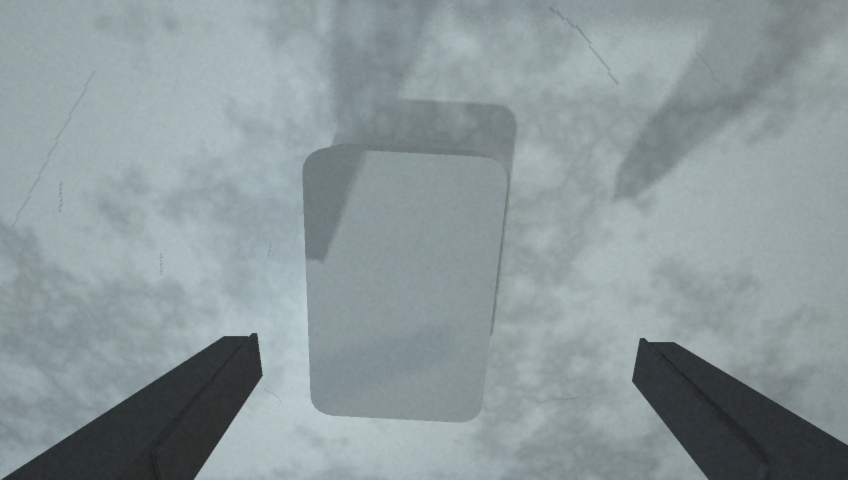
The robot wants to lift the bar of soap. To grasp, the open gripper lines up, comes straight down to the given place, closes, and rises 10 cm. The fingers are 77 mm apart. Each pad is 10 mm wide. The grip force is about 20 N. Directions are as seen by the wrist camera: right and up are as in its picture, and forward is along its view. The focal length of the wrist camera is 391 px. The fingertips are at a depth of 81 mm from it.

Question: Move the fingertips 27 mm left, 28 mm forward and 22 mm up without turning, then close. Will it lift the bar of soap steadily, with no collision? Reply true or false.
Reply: false
